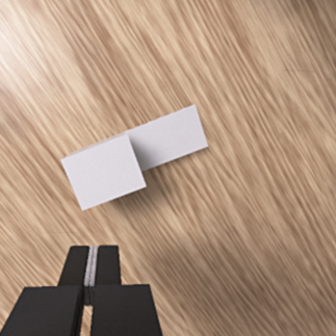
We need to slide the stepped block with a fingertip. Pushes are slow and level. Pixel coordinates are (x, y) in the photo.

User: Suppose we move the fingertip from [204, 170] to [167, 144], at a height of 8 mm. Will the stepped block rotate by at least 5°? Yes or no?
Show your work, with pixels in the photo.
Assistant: In the photo, it goes mostly left.
The center of mass is at [116, 160].
The push's line passes above the center of mass.
Pushing left, above the center of mass, turns it counterclockwise.
Answer: Yes
